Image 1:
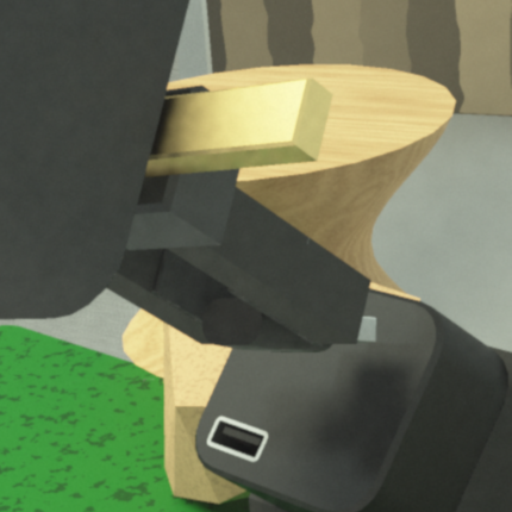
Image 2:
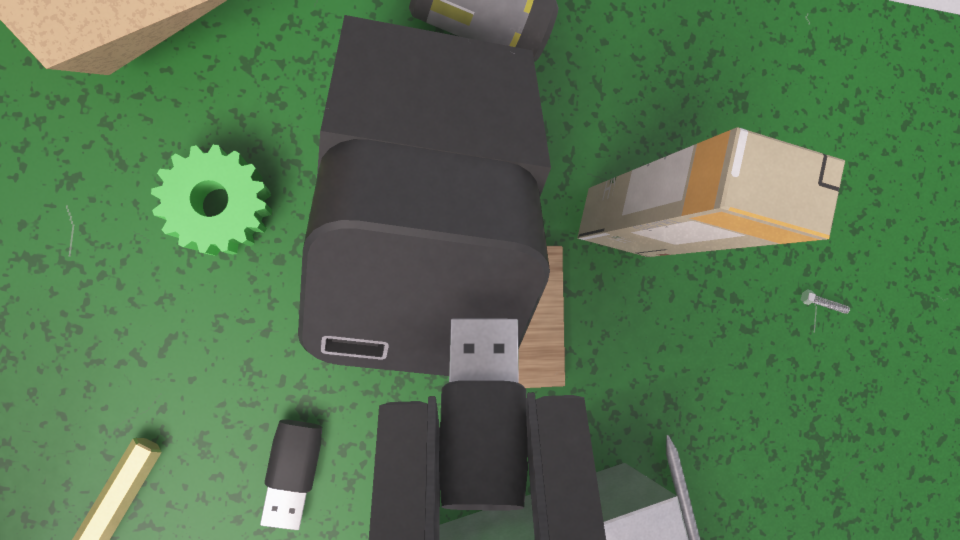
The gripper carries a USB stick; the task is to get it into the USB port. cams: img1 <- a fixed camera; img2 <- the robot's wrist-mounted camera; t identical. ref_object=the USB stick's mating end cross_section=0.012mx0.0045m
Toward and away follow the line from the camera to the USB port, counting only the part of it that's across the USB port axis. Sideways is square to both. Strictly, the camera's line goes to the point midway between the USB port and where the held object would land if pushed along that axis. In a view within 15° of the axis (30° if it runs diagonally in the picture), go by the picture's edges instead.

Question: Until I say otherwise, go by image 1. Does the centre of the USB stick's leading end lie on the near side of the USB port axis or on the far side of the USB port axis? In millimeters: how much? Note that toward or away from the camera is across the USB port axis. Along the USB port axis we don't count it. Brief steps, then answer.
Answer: Image 1: leading end at [349, 330], USB port at [237, 438]
Image 2: leading end at [484, 322], USB port at [354, 347]
Let g be the gap along the axis, d the offset away from image 1's camera, and s the offset downward in image 1
s ≈ -28.0 mm
In image 1 it looks -8.0 mm out along the axis: 0.66 g + 0.75 d + 0.04 s = -8.0
In image 2 it looks -6.7 mm out along the axis: 0.8 g - 0.12 d + 0.58 s = -6.7
Solving: g = 9.3 mm, d = -17.4 mm
=> near side, 17.4 mm
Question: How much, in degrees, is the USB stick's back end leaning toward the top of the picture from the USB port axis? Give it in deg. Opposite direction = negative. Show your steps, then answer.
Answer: Leading end at [349, 330]
30 mm back along its center line: [239, 322]
If it were straight, that would be at [253, 267]
The difference has a component of 54.2 px toward the bottom of the picture
At about 5.88 px/mm, that's 54.2 / 5.88 = 9.2 mm
Its back end leans asin(9.2 / 30) = 18° that way, so its leading end points toward the top of the picture
=> -18
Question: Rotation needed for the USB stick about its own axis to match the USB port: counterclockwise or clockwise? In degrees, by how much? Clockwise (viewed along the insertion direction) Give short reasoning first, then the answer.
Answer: Across its leading end, its midline runs from [349, 342] to [349, 318]
Matched to the USB port, that would run from [346, 342] to [352, 318]
So it's rolled about 14° counterclockwise
=> clockwise, 14 degrees
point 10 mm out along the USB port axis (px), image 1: [206, 421]
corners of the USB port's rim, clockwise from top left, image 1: [219, 419], [265, 435], [255, 458], [210, 441]
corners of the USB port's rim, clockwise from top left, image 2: [325, 337], [385, 344], [382, 357], [324, 351]
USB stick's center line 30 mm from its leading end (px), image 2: [482, 494]
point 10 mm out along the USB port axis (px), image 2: [350, 387]
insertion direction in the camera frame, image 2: [-0.03, -0.73, 0.68]
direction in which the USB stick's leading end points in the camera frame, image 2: [0.01, -0.91, 0.42]
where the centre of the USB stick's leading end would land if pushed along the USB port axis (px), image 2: [482, 283]
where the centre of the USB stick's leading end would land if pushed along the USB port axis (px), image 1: [377, 349]
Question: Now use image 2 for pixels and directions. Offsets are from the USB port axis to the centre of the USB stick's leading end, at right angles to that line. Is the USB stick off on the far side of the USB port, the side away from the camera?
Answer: No
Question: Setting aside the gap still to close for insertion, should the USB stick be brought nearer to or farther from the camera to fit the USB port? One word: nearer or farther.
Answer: farther
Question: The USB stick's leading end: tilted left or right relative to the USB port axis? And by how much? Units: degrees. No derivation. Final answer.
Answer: right, 1 degree
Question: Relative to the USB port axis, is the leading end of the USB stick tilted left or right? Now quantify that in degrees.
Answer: right, 1 degree
